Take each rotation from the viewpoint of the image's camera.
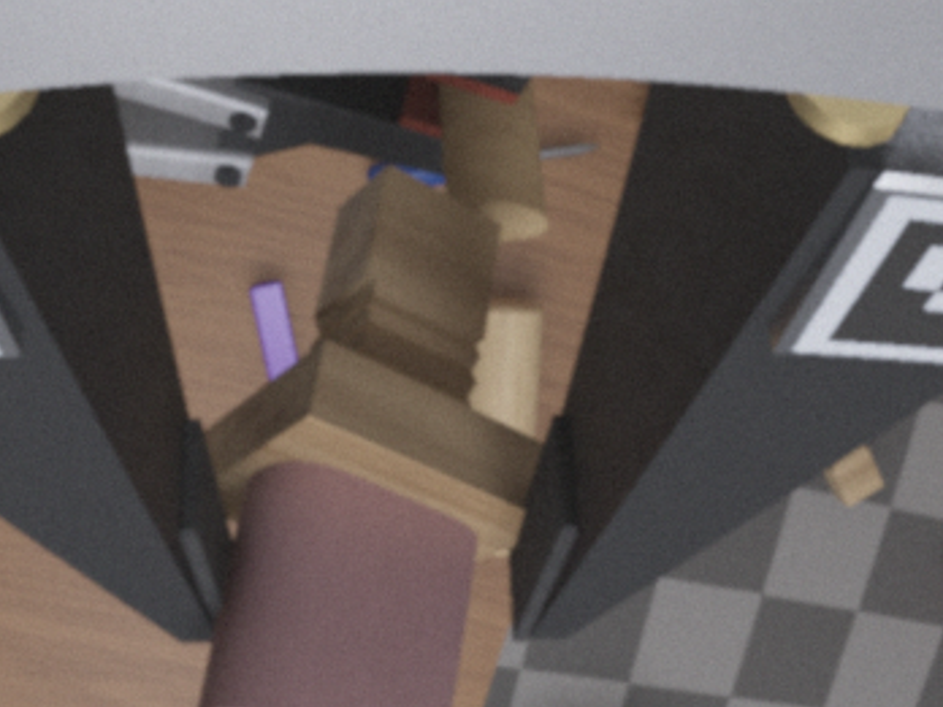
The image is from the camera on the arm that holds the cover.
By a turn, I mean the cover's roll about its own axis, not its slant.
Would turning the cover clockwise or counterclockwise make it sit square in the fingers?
counterclockwise
